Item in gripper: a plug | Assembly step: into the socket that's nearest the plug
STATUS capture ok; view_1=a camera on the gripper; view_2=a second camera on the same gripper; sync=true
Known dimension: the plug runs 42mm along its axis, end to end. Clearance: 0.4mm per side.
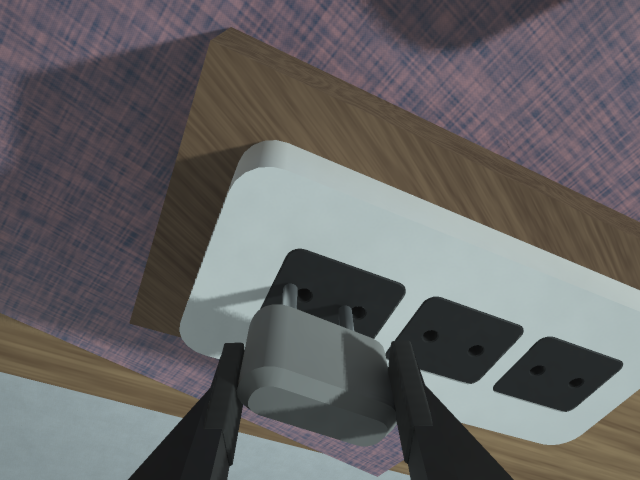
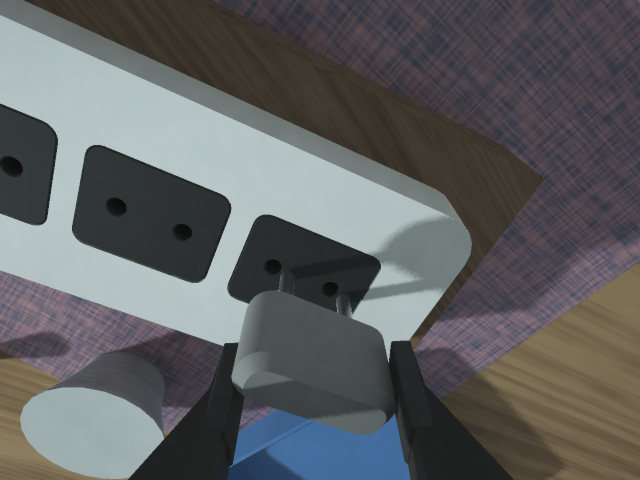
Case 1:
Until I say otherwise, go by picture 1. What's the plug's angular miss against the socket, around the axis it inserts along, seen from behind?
3 degrees clockwise
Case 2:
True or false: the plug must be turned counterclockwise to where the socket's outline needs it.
True
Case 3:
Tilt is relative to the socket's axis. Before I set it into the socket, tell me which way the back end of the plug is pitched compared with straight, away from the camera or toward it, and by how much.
Toward the camera by 2°
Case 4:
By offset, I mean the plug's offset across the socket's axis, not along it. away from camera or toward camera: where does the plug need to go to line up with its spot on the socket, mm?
away from camera, 3.2 mm
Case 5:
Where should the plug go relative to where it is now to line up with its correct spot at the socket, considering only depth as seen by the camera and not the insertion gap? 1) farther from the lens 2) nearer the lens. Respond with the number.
1
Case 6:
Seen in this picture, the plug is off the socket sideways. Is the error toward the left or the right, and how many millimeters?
Toward the left, 3.9 mm
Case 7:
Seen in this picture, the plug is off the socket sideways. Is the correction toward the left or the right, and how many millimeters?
Toward the right, 3.9 mm
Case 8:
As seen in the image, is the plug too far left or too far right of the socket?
Too far left
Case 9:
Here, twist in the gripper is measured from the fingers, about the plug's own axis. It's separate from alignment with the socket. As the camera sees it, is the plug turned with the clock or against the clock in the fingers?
with
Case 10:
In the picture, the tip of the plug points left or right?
right
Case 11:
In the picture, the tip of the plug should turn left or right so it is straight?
left
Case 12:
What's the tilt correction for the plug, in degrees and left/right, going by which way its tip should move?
2° left
